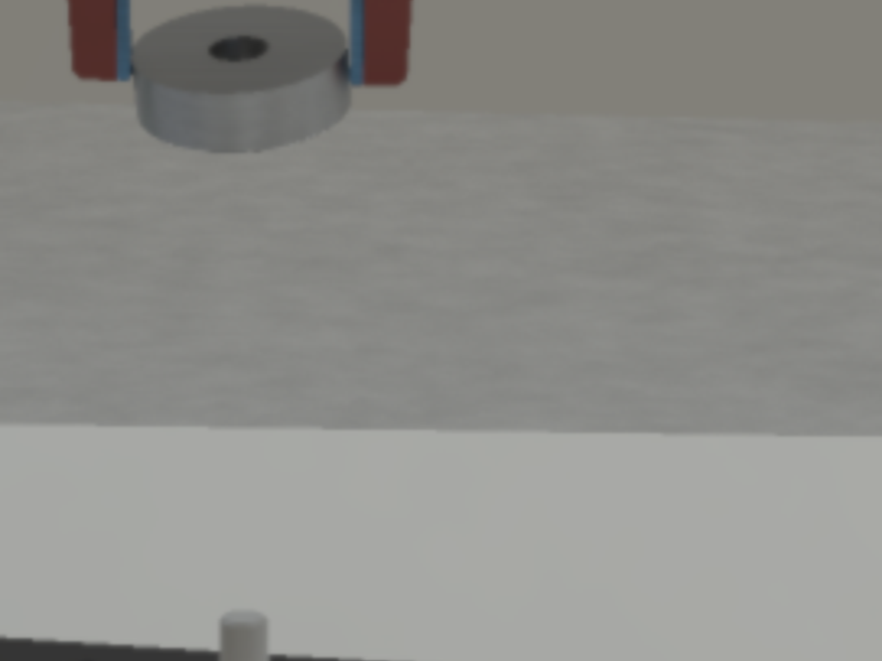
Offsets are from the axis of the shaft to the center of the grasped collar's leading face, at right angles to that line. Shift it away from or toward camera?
Toward

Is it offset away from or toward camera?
Away

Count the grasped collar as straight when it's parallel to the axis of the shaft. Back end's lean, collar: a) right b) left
b

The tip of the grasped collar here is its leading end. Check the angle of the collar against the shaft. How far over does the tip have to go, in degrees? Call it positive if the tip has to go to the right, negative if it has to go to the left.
-5°

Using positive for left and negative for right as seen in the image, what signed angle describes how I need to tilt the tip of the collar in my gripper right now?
5°

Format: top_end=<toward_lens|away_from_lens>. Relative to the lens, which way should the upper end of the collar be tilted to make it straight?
top_end=away_from_lens

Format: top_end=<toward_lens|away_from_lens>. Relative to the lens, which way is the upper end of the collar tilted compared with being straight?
top_end=toward_lens
